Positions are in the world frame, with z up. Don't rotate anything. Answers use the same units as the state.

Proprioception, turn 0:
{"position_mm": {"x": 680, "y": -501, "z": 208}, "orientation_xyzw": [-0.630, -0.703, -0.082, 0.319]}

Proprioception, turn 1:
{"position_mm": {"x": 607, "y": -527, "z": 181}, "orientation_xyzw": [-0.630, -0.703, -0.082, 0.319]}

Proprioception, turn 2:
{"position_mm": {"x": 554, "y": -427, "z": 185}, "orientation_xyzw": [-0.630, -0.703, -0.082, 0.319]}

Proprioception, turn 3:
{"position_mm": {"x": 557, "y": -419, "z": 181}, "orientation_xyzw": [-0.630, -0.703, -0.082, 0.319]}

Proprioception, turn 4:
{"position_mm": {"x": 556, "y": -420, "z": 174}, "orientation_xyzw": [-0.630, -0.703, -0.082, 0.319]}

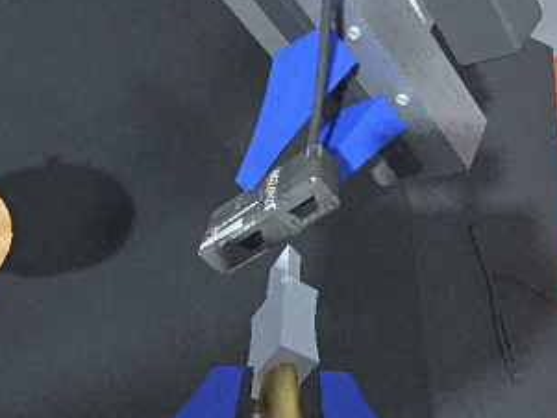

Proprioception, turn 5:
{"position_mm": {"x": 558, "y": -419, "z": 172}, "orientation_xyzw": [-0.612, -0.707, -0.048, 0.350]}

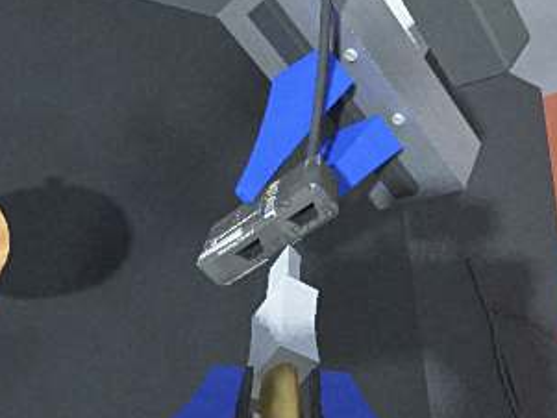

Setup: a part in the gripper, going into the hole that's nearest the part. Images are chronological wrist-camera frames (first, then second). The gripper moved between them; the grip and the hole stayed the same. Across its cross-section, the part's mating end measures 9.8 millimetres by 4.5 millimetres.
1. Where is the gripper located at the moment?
{"x": 558, "y": -419, "z": 172}
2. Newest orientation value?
[-0.612, -0.707, -0.048, 0.350]
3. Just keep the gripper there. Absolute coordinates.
{"x": 558, "y": -419, "z": 172}
